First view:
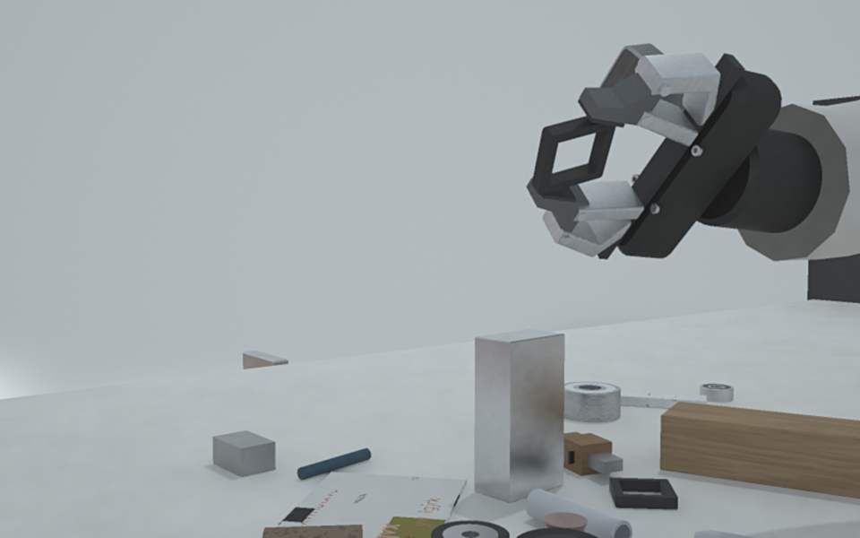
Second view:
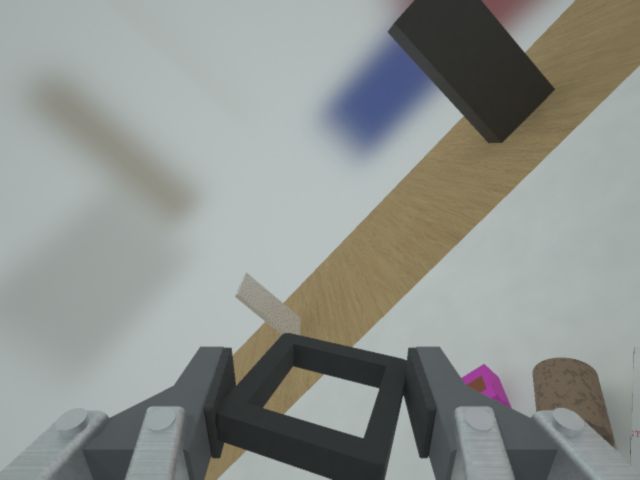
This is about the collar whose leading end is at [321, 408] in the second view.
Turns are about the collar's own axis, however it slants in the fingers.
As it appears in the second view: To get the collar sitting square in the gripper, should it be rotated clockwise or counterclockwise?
Counterclockwise
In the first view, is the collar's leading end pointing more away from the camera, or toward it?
Toward
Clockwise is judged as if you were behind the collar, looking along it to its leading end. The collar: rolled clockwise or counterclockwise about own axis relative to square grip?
Clockwise
